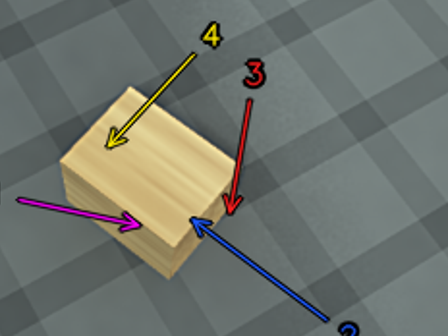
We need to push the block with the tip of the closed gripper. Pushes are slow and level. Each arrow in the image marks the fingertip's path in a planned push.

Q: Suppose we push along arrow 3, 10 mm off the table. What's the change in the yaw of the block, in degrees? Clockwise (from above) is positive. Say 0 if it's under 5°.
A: 38
